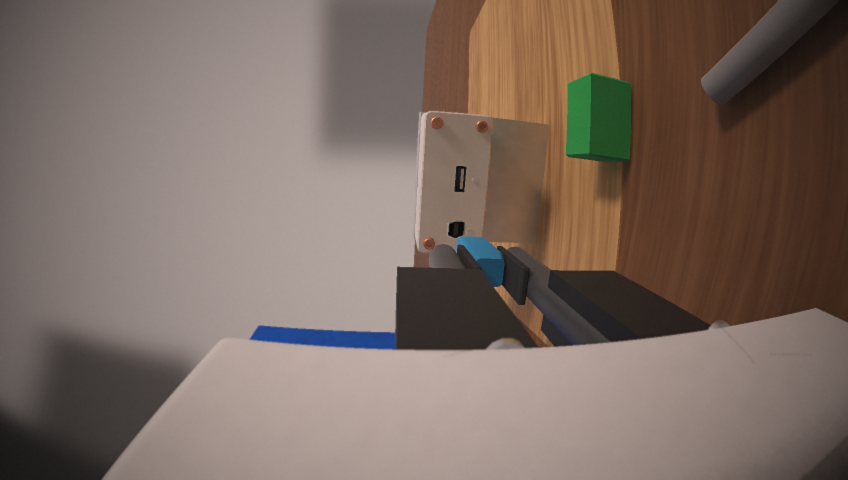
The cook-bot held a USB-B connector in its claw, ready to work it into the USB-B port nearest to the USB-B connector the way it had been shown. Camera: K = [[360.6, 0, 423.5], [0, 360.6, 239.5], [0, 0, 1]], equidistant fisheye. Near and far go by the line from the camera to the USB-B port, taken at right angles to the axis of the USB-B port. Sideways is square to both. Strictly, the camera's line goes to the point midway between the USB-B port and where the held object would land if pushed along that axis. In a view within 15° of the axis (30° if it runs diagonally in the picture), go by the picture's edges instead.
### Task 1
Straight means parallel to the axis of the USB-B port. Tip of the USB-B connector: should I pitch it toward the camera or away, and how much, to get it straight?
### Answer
Toward, 6°

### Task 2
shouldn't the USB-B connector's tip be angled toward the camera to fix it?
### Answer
yes
